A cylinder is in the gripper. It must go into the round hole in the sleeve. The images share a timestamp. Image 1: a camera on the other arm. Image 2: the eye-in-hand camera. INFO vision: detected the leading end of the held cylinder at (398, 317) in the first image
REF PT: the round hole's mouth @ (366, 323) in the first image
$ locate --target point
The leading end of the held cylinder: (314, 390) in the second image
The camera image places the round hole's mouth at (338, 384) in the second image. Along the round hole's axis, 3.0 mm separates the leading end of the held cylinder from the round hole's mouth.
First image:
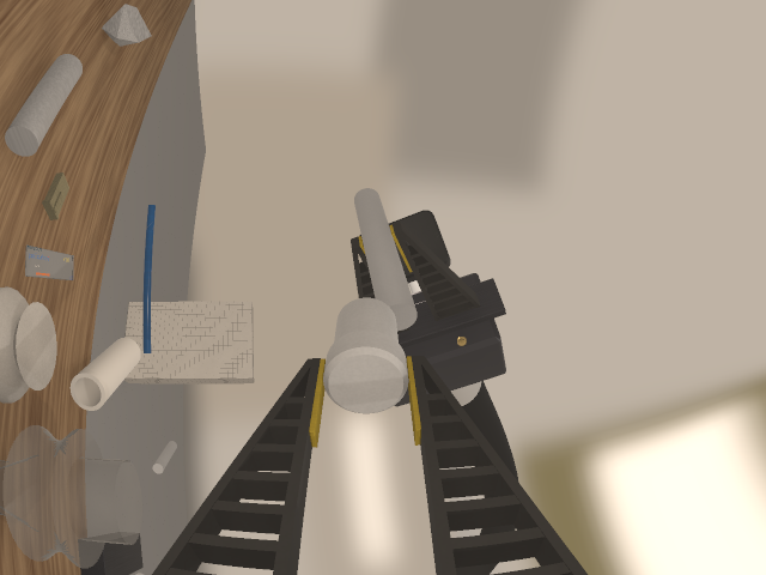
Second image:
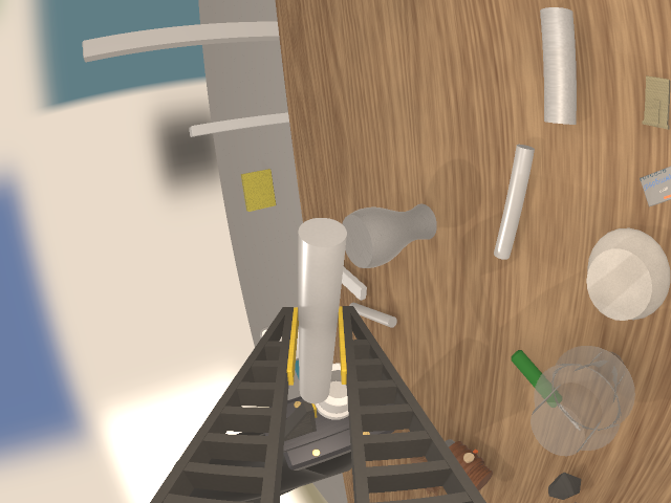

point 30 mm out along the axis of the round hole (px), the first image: (367, 282)
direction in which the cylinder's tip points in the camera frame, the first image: [0.16, 0.63, -0.76]
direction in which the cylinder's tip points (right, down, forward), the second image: [-0.07, 0.76, 0.64]
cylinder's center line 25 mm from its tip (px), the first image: (385, 269)
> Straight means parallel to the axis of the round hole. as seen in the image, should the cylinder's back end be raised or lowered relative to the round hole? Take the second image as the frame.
it should be lowered.
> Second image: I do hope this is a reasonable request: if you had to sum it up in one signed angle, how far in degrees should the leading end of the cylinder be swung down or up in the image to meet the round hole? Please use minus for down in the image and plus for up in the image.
+16°
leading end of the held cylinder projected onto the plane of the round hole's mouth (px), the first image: (399, 322)
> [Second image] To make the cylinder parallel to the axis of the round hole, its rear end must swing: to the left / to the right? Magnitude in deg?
2° left
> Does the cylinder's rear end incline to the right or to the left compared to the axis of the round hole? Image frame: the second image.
right
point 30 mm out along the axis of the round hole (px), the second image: (342, 362)
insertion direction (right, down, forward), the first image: [0.03, 0.43, -0.90]
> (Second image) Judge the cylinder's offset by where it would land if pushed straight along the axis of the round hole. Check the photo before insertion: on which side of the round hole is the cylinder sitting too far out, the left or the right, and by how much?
The left, 9.3 mm
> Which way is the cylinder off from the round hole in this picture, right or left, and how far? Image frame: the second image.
Left, 9.3 mm
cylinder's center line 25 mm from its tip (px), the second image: (316, 355)
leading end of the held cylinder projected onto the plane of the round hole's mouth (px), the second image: (314, 392)
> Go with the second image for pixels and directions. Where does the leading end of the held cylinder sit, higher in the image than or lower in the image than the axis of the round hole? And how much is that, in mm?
3.6 mm lower
